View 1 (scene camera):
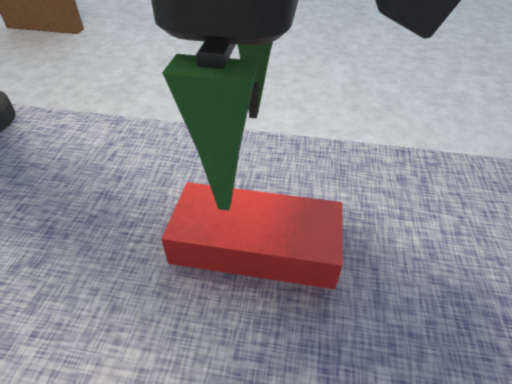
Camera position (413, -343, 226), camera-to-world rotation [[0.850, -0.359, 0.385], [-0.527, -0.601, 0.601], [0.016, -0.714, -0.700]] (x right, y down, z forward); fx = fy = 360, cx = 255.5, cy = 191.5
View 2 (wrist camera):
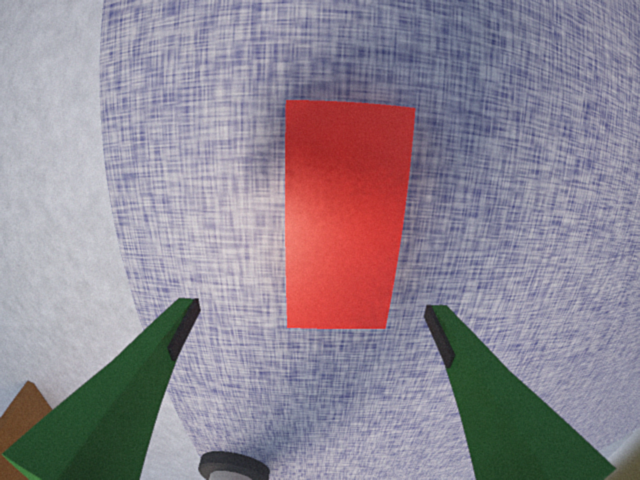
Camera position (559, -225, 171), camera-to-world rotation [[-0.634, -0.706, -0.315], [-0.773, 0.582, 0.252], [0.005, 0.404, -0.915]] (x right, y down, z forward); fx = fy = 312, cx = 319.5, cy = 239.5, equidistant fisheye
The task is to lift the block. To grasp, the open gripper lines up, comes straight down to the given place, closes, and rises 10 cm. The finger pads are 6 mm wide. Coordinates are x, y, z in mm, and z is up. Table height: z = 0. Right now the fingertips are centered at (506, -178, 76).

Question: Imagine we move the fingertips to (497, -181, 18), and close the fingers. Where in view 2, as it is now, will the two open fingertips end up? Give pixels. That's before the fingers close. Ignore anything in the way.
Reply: (248, 252) and (406, 256)

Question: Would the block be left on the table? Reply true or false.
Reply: false

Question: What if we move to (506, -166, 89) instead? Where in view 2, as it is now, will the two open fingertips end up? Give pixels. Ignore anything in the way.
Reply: (171, 338) and (405, 348)

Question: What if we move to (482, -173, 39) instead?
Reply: (250, 298) and (417, 301)

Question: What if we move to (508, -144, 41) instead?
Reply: (179, 294) and (344, 302)

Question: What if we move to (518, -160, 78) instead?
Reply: (152, 307) and (370, 319)
